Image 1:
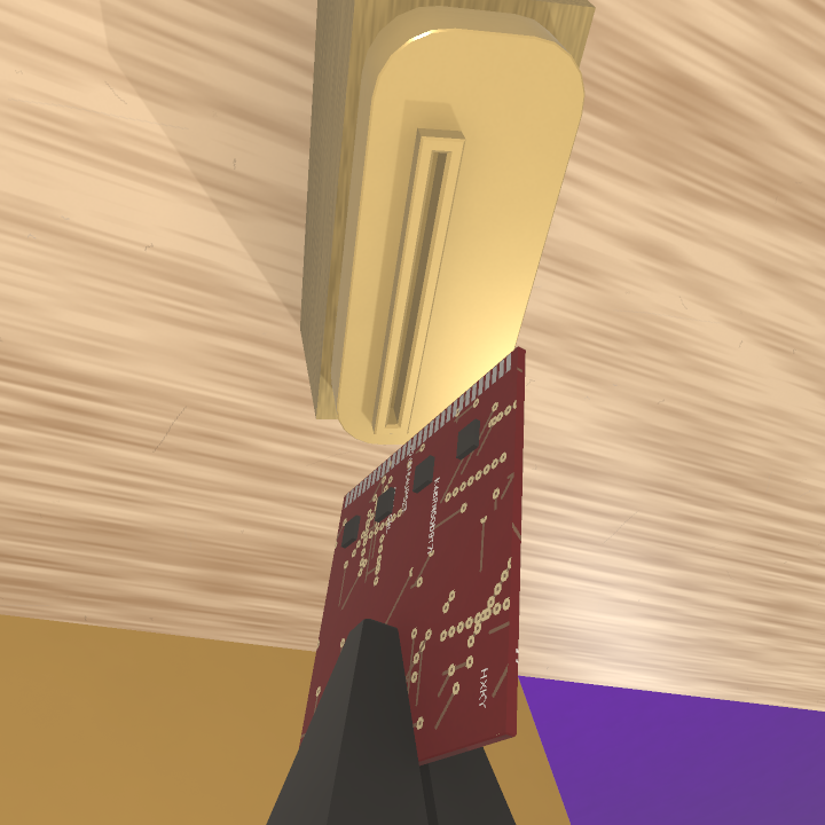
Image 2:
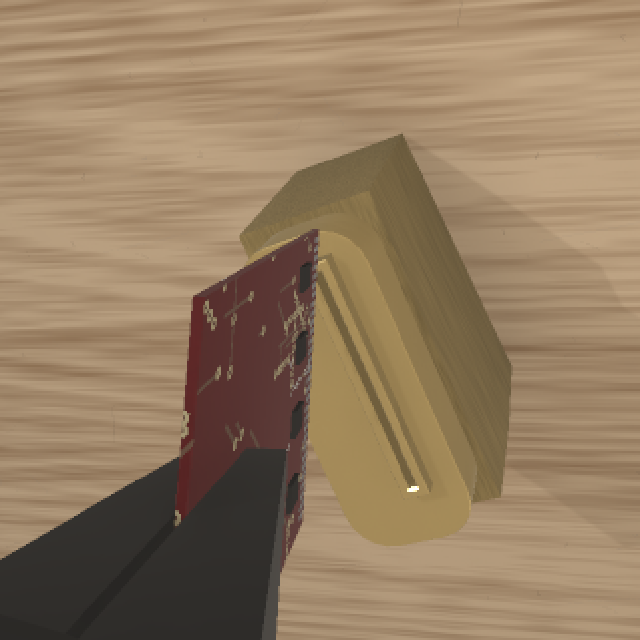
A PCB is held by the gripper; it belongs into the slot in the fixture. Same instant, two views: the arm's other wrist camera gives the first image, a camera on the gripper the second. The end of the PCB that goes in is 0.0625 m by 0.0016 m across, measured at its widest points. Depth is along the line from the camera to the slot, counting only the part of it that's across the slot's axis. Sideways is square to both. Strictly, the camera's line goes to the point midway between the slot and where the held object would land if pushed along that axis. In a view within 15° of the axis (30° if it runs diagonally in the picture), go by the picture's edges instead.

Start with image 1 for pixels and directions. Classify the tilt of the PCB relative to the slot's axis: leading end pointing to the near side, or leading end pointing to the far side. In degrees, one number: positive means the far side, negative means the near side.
-6

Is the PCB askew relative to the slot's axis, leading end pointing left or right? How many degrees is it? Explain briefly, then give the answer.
Leading end at [422, 432]
30 mm back along its center line: [405, 573]
If it were straight, that would be at [456, 555]
The difference has a component of 55.0 px left
At about 5.89 px/mm, that's 55.0 / 5.89 = 9.3 mm
Its rear end leans asin(9.3 / 30) = 18° that way, so its leading end points right
Final answer: 18 degrees right

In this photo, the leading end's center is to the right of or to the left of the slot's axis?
Left

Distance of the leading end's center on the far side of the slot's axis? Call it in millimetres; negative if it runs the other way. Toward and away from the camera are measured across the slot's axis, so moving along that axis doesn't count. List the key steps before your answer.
Image 1: leading end at [422, 432], slot at [414, 308]
Image 2: leading end at [308, 371], slot at [365, 383]
Let g be the gap along the axis, d the offset away from image 1's camera, and s the offset to the right in image 1
s ≈ -5.4 mm
In image 1 it looks 23.3 mm out along the axis: 0.6 g + 0.8 d + 0.02 s = 23.3
In image 2 it looks 3.1 mm out along the axis: 0.66 g - 0.28 d + 0.7 s = 3.1
Solving: g = 17.3 mm, d = 16.3 mm
Final answer: 16.3

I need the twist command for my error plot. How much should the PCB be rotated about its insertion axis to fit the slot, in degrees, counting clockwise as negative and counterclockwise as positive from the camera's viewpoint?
23°
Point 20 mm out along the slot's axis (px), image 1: [434, 372]
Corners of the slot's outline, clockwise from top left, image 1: [434, 156], [447, 156], [398, 424], [387, 425]
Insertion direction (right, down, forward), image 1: [-0.18, -0.67, 0.72]
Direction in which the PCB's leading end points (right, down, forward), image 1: [0.10, -0.79, 0.60]
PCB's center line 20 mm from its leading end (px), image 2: [281, 409]
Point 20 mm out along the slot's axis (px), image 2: [337, 444]
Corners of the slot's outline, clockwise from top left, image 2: [313, 276], [321, 274], [416, 487], [408, 489]
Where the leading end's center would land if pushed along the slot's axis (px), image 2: [336, 326]
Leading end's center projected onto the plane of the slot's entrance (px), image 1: [406, 375]
